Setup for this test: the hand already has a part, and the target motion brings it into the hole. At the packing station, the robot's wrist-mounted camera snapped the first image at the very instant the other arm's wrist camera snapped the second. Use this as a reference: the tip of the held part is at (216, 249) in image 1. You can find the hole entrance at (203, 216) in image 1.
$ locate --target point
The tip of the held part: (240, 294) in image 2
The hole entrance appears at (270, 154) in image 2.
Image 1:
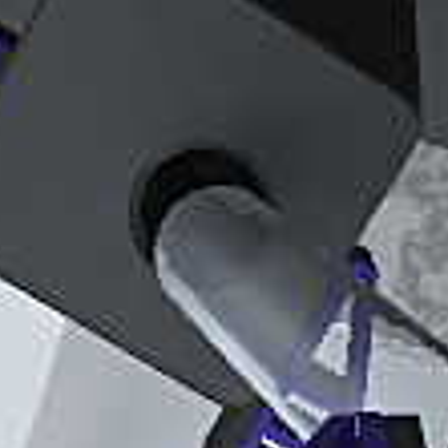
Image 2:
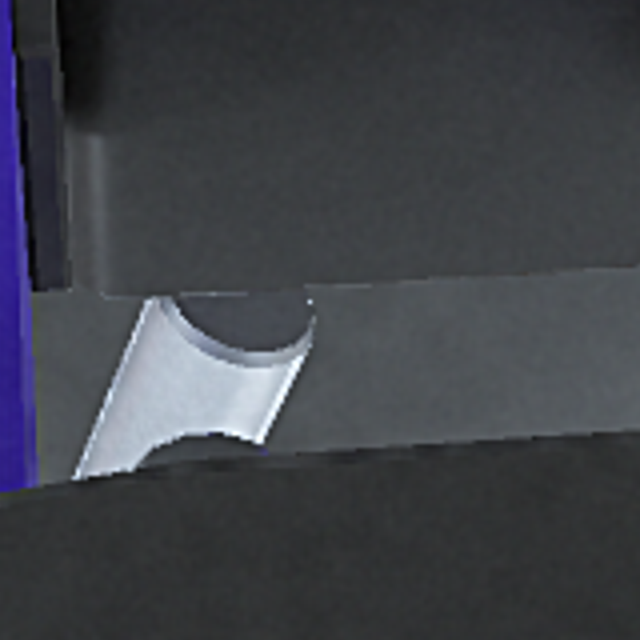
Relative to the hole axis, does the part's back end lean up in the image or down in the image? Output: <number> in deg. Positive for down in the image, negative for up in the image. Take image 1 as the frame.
0

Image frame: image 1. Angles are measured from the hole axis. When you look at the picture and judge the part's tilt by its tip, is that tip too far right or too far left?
The tip is too far left.

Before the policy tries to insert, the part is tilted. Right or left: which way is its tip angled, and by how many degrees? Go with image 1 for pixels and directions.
Left, 20 degrees
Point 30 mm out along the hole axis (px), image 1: (174, 297)
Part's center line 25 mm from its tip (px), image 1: (290, 318)
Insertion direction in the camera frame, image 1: [0.02, -0.47, 0.88]
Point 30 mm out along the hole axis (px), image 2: (268, 467)
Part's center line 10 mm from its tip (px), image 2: (202, 377)
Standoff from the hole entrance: 13.6 mm
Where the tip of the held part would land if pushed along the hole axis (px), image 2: (239, 145)
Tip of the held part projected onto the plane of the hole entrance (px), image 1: (227, 215)

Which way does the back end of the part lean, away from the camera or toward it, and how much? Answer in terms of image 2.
Away from the camera, 9 degrees.
